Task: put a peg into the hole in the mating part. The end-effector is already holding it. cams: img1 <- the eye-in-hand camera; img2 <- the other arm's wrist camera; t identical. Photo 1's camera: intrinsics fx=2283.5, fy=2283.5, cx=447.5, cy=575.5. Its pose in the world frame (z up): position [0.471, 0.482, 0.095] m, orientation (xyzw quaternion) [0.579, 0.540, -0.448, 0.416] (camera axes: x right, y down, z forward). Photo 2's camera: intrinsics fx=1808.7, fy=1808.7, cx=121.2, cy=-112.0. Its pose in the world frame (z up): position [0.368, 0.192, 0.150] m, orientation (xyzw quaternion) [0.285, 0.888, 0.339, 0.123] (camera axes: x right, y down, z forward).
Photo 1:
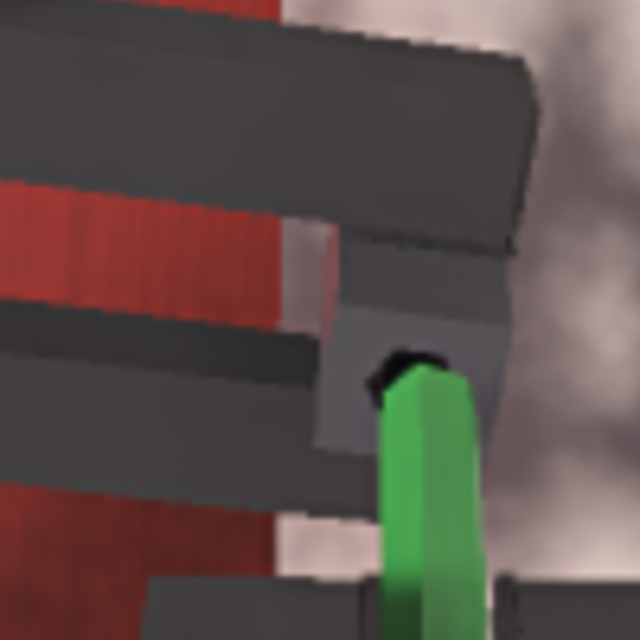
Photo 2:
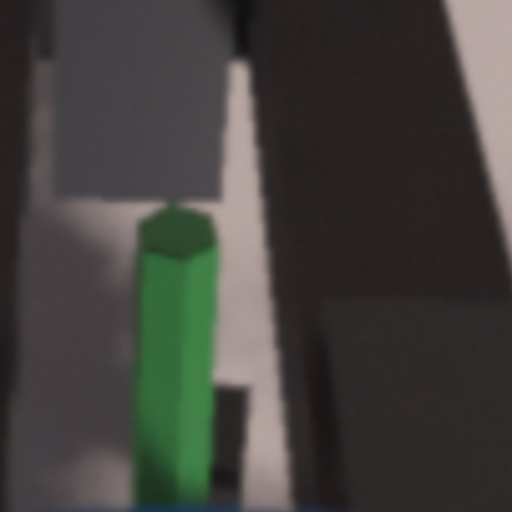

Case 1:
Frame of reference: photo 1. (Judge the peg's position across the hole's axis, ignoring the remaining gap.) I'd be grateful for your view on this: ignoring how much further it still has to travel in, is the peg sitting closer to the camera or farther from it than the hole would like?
closer
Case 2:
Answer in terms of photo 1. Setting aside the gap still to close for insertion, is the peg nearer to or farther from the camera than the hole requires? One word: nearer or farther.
nearer
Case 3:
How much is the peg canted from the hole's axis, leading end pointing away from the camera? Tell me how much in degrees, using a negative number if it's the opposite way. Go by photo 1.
+0.7
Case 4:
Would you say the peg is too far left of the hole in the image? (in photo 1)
No
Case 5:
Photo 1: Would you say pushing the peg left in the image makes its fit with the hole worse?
No
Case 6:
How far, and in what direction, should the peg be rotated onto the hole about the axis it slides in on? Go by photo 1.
9.1 degrees counterclockwise
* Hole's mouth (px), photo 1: [412, 389]
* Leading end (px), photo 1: [429, 405]
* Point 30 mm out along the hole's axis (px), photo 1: [417, 574]
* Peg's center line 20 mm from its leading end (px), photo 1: [432, 530]
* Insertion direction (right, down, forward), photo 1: [-0.02, -0.54, 0.84]
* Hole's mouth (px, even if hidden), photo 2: [136, 143]
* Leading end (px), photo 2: [178, 229]
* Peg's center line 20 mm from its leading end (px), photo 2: [172, 387]
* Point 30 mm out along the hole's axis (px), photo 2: [127, 386]
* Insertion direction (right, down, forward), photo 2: [0.02, -0.85, -0.52]
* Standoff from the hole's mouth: 10.5 mm
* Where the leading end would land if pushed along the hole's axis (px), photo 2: [183, 139]
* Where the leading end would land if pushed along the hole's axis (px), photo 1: [427, 348]
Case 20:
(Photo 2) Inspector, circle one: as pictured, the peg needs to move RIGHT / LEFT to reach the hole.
Left
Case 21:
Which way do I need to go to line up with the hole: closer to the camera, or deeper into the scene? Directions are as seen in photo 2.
Closer to the camera.
